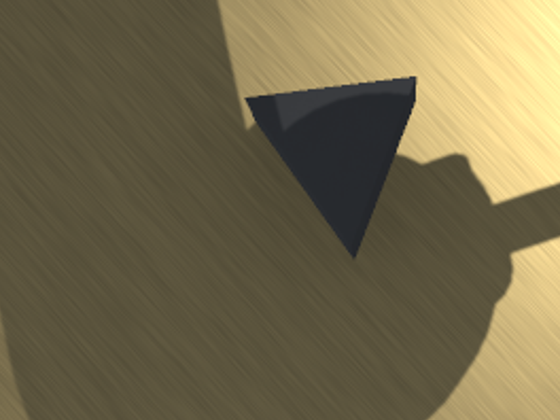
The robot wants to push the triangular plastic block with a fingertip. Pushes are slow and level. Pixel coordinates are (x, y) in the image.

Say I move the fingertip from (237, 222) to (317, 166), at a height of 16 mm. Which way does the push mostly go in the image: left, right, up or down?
right

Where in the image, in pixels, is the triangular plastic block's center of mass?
(339, 150)

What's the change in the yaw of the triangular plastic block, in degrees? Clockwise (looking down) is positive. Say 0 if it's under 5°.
0
